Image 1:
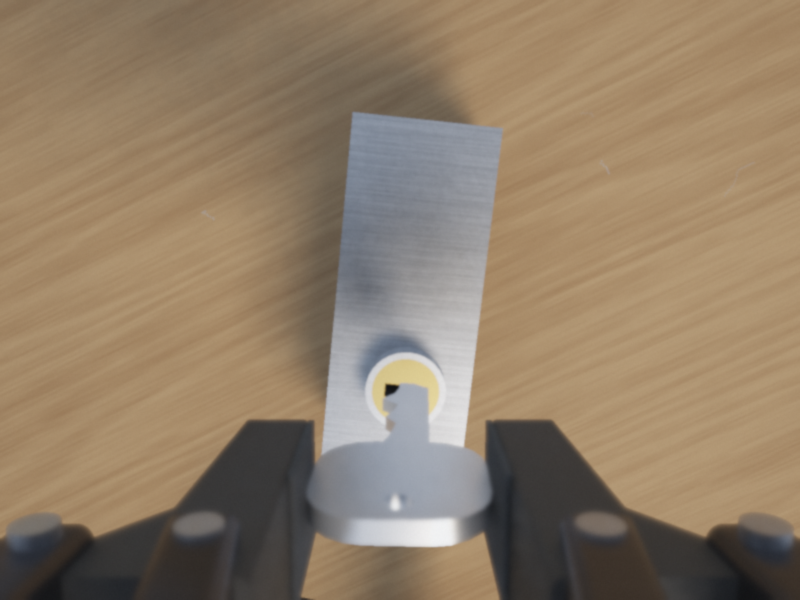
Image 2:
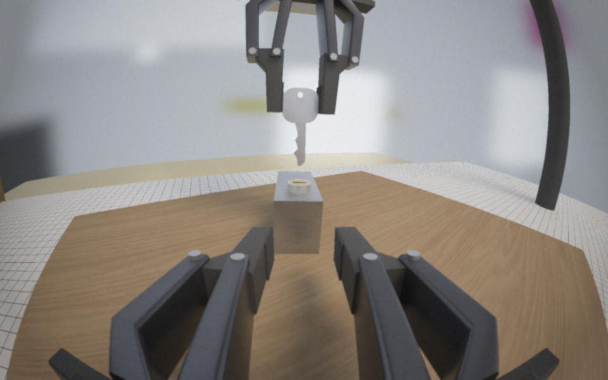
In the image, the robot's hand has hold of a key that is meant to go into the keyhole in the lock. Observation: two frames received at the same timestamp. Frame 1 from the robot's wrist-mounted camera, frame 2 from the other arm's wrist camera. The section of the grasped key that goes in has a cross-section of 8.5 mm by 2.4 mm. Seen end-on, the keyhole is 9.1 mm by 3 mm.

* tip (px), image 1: (406,388)
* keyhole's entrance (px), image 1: (405,391)
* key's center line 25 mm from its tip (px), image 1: (403,438)
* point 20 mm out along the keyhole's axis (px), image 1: (406,423)
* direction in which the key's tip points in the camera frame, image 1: [0.03, -0.20, 0.98]
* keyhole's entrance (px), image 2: (299,182)
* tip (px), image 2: (299,165)
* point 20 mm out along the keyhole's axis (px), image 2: (300,154)
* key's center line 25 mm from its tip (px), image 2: (299,130)
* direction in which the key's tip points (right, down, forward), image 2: [-0.02, 0.94, 0.35]
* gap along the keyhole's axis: 11.6 mm
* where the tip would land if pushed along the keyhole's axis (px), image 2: (298,180)
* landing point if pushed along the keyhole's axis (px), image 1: (406,373)

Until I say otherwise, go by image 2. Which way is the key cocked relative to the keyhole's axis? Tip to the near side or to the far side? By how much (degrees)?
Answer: 3 degrees to the far side

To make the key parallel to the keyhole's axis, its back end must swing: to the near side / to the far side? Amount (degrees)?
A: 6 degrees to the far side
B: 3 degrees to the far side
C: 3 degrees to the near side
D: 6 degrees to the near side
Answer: B

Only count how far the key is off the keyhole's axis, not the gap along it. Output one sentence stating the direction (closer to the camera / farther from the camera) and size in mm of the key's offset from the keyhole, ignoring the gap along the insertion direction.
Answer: The key is 4.0 mm farther from the camera.

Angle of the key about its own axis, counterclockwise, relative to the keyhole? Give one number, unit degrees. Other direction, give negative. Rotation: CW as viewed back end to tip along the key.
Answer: 6

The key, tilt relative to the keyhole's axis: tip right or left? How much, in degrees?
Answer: 1 degree right

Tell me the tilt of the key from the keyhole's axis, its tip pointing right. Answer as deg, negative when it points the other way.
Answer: 1
